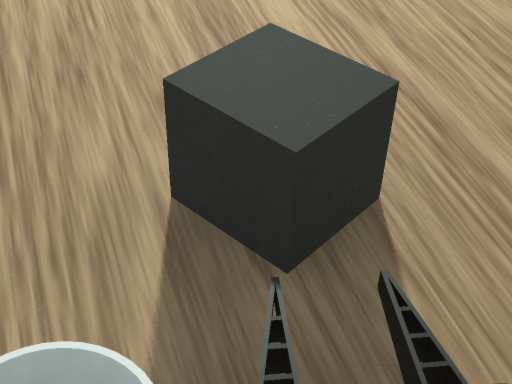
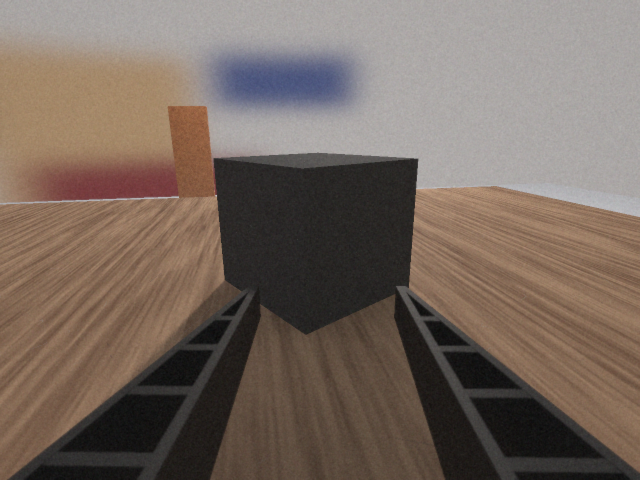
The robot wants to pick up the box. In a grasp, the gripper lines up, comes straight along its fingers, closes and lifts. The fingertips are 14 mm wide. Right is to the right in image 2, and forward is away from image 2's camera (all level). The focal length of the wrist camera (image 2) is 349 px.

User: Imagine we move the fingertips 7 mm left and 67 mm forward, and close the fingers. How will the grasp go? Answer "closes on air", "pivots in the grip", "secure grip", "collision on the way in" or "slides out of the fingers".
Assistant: slides out of the fingers

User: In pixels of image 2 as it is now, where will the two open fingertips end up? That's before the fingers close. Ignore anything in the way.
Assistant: (266, 248) and (359, 248)

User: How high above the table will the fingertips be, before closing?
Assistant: 48 mm
